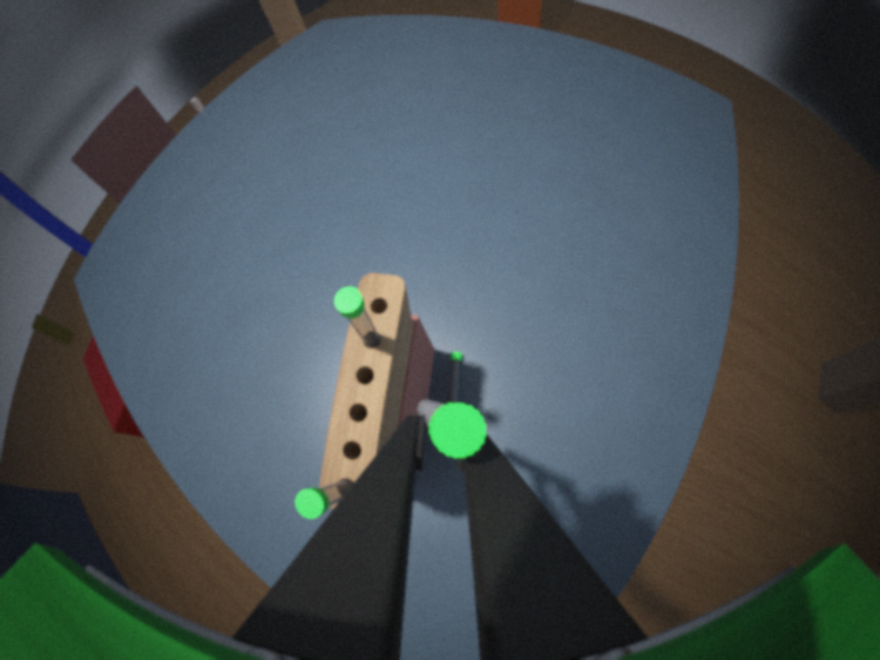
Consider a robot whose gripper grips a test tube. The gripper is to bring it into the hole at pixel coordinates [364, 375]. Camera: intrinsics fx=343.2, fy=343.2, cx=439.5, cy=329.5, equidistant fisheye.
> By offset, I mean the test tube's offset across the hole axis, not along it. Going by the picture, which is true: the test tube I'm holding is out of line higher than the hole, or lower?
lower
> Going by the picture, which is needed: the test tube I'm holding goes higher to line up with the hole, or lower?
higher
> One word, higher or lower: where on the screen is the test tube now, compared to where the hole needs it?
lower
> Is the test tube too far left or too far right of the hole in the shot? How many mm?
Right, 33.9 mm
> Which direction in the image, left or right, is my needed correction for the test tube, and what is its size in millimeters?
Left, 33.9 mm
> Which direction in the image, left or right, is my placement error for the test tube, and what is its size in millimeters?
Right, 33.9 mm
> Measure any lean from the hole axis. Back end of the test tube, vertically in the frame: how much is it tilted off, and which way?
8°, down
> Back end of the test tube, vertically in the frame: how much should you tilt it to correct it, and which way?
8°, up
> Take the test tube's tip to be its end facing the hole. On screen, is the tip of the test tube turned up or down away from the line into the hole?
up
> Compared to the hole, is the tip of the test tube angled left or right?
Left.
